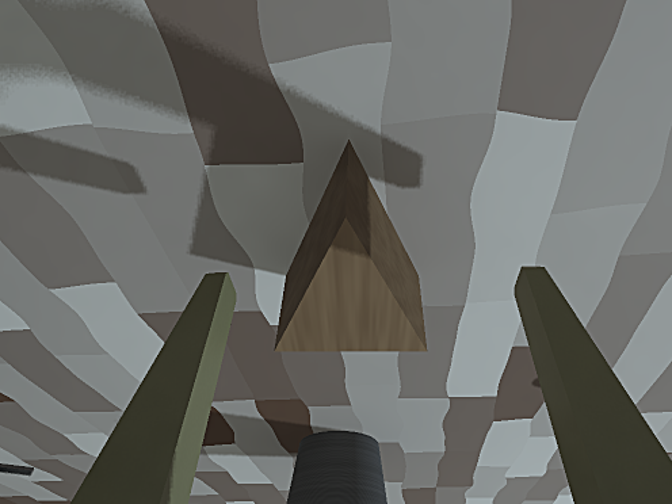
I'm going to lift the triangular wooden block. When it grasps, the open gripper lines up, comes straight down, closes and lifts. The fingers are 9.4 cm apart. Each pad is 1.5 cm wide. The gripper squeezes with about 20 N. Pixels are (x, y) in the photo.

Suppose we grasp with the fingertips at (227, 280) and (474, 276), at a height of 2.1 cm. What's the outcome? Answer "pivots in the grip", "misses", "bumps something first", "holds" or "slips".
holds
